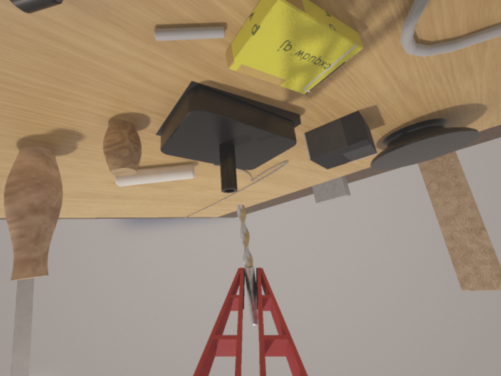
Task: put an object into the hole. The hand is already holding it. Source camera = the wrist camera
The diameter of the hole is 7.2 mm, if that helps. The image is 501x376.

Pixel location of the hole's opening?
(229, 190)
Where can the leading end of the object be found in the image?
(240, 205)
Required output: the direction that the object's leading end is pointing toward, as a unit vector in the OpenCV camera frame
[-0.14, -0.94, 0.30]
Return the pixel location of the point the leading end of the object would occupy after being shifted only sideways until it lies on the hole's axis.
(230, 204)
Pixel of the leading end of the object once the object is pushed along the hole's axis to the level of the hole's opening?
(239, 191)
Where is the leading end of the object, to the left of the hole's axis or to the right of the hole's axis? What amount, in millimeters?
7.2 mm right
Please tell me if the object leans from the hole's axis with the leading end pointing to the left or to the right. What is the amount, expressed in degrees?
3° left
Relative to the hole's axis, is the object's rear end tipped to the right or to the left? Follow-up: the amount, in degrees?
3° right
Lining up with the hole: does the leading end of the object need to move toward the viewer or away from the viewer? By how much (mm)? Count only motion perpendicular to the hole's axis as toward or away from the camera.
Hard to tell from this view: somewhere between 6.0 mm toward and 4.0 mm away. A closer look or another angle would help.
